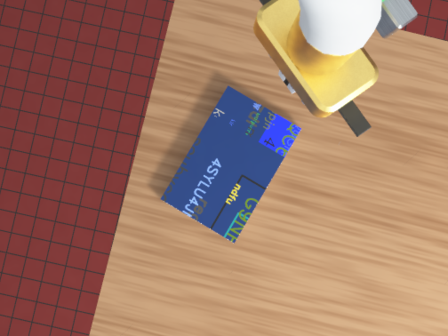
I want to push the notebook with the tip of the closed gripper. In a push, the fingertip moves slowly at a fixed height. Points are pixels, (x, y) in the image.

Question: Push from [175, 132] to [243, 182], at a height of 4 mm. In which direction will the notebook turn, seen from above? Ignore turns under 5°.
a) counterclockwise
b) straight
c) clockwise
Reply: a
